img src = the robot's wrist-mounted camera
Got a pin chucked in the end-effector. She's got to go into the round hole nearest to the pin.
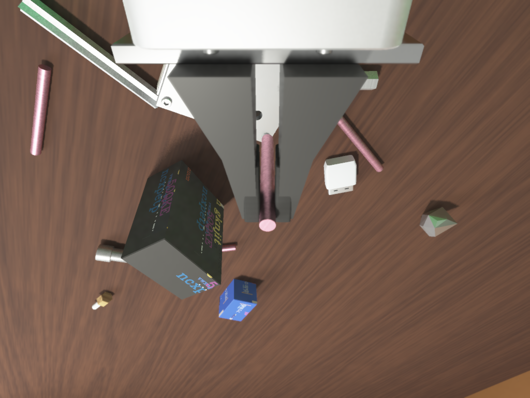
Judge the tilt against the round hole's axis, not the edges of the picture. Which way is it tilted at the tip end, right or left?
right
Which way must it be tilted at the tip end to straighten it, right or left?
left
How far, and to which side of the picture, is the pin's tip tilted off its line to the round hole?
9.3° to the right
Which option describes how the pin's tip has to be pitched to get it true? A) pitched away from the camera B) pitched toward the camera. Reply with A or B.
B
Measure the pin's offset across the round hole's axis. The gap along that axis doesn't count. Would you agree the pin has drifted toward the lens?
Yes
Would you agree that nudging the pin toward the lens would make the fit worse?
Yes
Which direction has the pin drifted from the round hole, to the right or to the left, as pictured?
It has drifted to the right.
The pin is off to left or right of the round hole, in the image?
Right
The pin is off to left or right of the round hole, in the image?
Right
